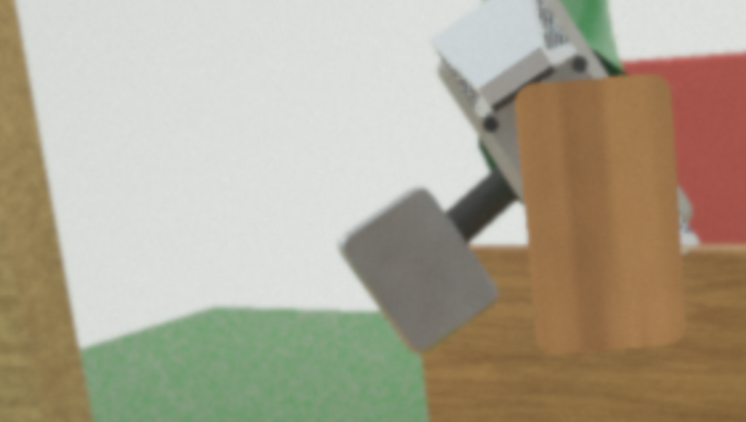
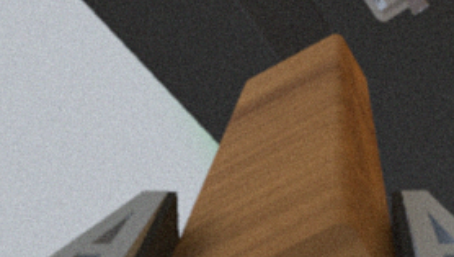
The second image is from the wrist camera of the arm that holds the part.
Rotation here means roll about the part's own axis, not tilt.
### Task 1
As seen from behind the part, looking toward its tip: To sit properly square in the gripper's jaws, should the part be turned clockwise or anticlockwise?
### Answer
clockwise
